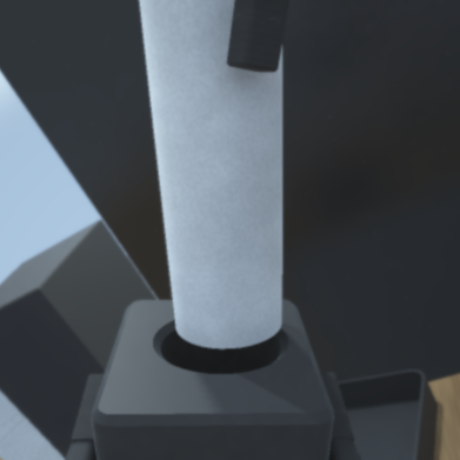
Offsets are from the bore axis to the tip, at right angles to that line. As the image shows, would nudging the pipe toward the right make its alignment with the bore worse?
Yes
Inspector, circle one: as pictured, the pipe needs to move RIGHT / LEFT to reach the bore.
Left
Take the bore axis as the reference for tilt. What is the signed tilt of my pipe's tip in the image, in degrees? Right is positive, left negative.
3°
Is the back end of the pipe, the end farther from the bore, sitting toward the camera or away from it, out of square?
Toward the camera
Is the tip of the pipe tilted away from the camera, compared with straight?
Yes
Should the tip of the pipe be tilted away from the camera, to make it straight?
No
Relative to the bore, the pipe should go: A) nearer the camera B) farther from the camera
A
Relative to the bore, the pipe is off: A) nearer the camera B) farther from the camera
B
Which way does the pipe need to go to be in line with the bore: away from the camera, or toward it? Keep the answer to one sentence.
It needs to go toward the camera.
